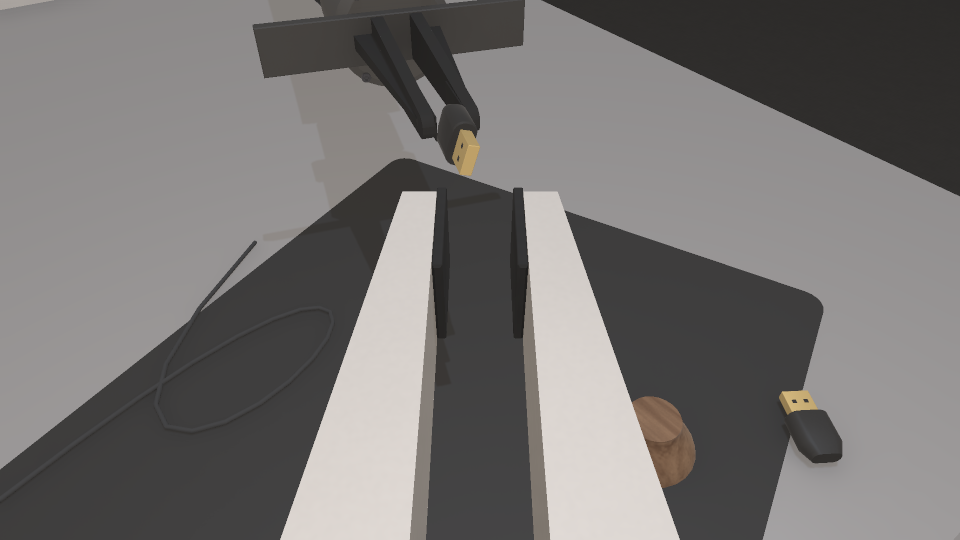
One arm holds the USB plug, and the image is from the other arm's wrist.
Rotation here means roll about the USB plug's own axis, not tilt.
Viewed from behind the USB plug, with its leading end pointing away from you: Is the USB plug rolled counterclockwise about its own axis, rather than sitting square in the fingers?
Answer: yes

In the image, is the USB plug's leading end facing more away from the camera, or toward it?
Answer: toward

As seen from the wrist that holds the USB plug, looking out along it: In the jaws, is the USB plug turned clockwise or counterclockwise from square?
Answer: counterclockwise
